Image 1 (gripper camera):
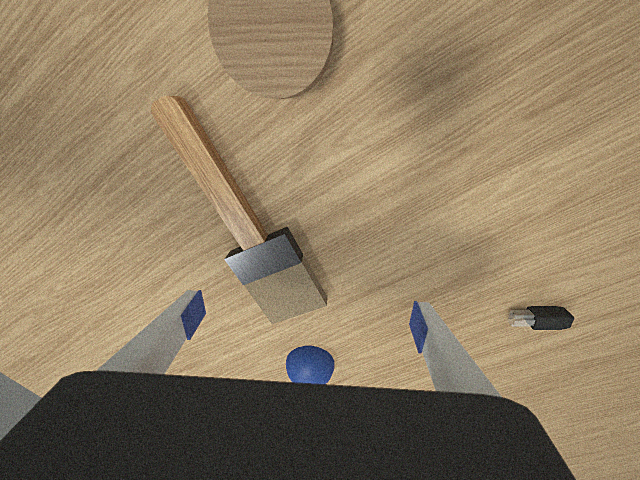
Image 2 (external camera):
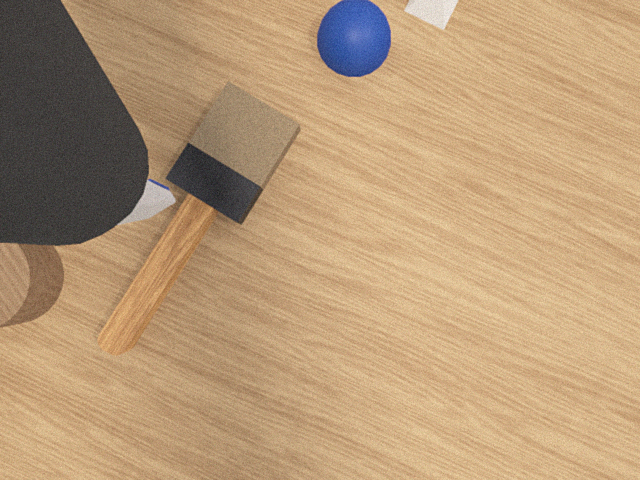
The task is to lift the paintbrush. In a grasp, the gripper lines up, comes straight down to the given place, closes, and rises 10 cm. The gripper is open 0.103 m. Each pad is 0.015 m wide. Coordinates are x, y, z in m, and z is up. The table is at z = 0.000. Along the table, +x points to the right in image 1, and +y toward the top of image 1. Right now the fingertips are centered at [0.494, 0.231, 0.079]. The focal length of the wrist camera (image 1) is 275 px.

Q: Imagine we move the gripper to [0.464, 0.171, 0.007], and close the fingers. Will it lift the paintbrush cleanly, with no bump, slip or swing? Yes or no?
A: Yes

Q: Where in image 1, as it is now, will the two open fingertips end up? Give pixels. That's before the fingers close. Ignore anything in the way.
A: [219, 300] and [342, 307]

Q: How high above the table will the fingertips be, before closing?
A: 0.007 m

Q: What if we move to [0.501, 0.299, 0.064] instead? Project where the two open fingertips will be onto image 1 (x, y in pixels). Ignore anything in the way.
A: [204, 157] and [444, 165]

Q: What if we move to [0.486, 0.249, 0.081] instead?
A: [177, 273] and [400, 284]

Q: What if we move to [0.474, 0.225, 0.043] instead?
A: [200, 270] and [363, 278]

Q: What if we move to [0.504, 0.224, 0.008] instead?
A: [259, 247] and [399, 254]

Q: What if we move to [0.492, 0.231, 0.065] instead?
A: [211, 285] and [401, 294]

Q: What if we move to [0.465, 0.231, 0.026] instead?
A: [196, 249] and [348, 255]

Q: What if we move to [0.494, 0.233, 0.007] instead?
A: [245, 235] and [387, 241]

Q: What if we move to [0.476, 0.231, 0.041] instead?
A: [201, 261] and [366, 269]
